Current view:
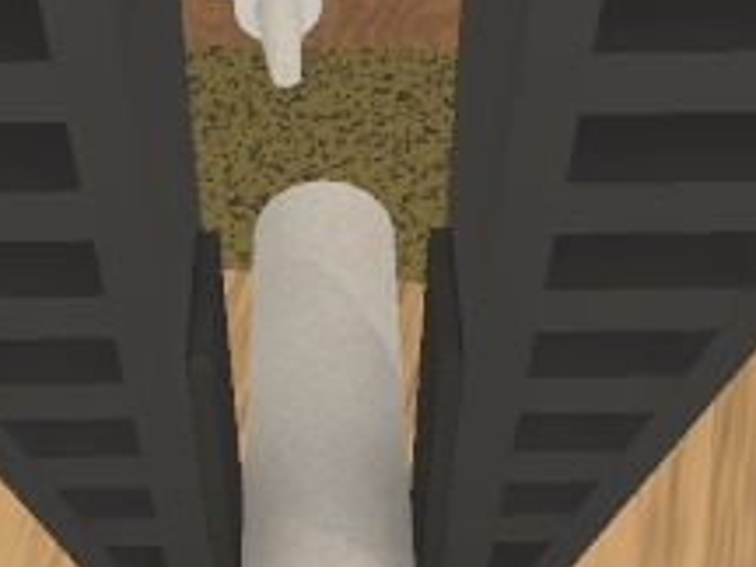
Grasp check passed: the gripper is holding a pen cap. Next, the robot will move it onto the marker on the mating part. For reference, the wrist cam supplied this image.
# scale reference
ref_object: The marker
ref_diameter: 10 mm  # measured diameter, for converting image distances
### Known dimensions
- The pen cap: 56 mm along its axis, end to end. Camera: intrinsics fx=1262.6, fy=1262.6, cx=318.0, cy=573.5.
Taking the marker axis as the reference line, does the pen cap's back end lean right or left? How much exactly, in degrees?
left, 4°
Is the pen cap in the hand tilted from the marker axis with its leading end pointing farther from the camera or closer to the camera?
farther
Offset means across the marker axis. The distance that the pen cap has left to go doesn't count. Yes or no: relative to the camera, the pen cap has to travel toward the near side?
No
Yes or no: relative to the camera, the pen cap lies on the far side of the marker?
No
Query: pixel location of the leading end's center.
(323, 237)
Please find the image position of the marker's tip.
(286, 75)
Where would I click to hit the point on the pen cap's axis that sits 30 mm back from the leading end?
(326, 480)
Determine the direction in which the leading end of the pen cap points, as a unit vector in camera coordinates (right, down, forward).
[-0.01, -0.80, 0.60]
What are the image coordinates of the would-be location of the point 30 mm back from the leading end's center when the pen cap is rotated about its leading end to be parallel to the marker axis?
(360, 525)
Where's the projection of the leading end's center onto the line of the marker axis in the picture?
(306, 245)
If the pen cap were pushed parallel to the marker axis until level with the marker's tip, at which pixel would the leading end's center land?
(302, 68)
